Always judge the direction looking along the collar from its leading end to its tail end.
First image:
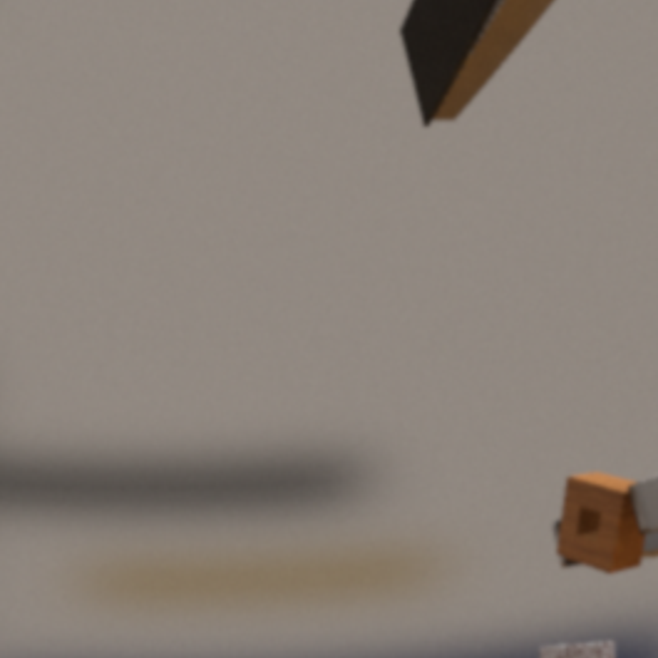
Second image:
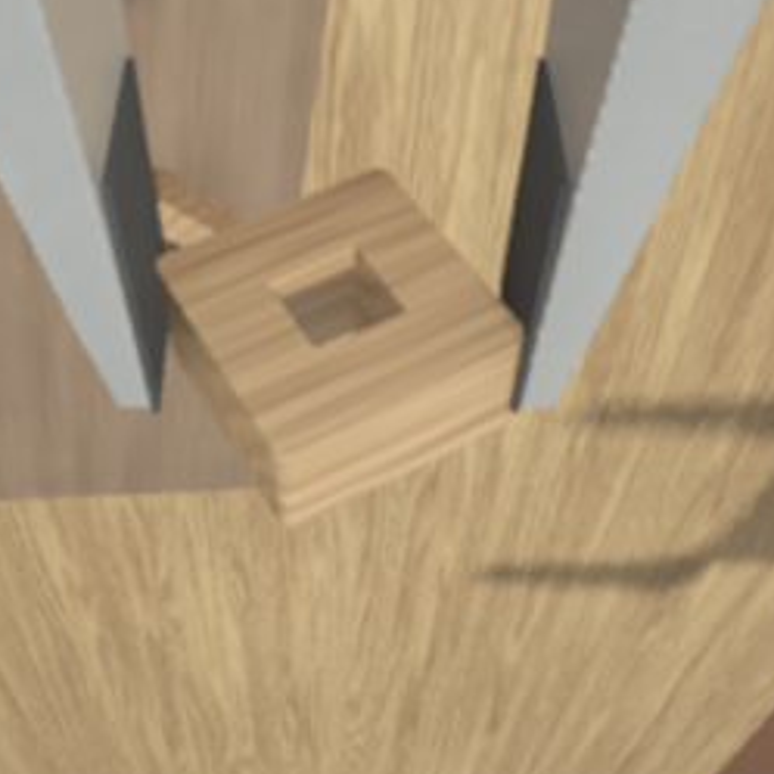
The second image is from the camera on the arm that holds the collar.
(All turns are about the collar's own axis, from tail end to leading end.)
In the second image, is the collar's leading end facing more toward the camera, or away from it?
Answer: away
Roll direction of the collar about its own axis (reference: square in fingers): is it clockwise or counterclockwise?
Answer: clockwise
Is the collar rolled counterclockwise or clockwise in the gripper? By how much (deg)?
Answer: clockwise, 30 degrees
